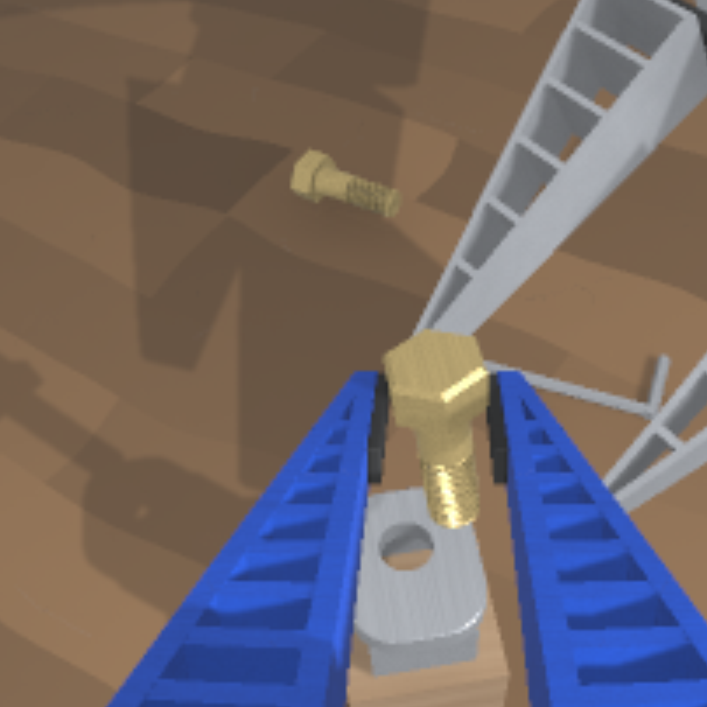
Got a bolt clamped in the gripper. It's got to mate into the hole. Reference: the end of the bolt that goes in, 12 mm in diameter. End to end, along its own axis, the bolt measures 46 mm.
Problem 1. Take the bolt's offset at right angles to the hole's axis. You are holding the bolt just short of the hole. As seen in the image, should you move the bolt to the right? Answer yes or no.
No
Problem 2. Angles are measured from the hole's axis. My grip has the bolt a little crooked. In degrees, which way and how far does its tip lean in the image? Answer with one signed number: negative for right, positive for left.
-5.5°
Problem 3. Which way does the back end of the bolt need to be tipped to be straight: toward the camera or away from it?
The back end needs to be tipped toward the camera.
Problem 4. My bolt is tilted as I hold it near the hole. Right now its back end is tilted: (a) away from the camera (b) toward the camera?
a
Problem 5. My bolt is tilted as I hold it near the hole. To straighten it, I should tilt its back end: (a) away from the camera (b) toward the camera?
b
